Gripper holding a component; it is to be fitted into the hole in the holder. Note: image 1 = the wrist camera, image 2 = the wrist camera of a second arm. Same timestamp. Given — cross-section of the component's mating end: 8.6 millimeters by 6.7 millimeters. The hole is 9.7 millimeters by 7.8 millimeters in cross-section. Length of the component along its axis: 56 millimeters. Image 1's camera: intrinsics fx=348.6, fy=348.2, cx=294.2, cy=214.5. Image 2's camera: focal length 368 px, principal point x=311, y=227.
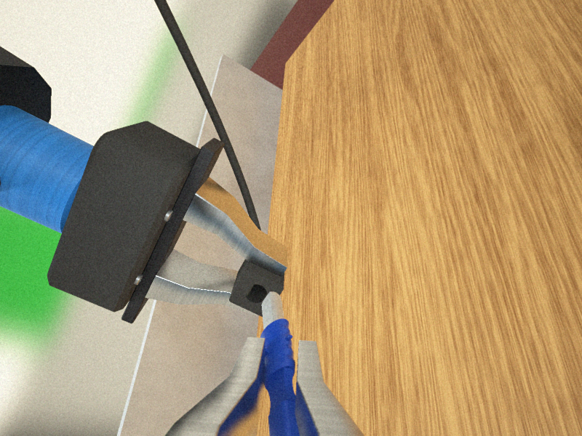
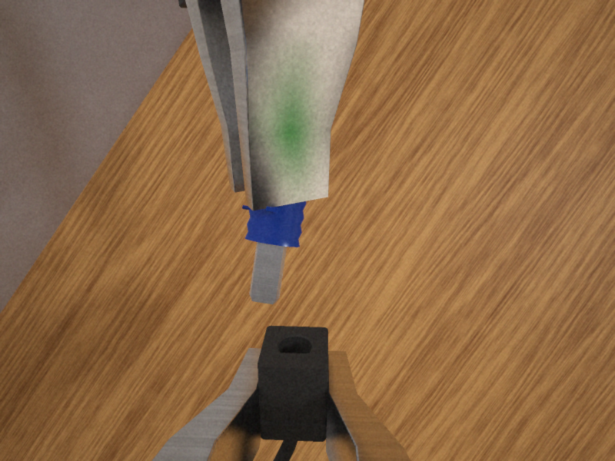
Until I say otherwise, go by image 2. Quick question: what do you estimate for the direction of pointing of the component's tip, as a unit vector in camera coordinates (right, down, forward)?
[-0.15, 0.98, 0.09]
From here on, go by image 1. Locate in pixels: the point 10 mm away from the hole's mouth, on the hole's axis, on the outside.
x=253, y=307
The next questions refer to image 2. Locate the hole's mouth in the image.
x=295, y=345
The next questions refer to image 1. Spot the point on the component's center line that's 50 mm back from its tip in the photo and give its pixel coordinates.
x=284, y=426
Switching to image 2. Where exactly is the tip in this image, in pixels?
x=263, y=300
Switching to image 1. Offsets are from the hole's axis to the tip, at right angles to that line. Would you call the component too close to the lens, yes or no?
Yes
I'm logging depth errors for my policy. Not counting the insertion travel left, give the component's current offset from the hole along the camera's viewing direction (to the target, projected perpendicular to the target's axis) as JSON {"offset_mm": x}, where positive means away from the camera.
{"offset_mm": -8}
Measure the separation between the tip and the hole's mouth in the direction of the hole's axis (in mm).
12 mm
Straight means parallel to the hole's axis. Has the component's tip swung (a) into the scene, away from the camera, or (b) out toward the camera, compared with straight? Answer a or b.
b
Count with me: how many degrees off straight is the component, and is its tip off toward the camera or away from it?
12 degrees, toward the camera.
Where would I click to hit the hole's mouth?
x=256, y=294
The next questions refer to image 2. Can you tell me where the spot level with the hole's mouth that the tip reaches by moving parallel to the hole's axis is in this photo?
x=264, y=337
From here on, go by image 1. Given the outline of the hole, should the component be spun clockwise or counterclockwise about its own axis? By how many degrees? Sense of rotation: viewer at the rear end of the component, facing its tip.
0°
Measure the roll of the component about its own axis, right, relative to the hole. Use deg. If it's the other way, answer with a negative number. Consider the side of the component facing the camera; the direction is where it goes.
0
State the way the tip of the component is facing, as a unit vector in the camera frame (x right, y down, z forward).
[-0.14, -0.55, 0.82]
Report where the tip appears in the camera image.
x=270, y=297
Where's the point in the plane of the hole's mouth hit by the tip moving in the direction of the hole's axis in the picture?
x=272, y=281
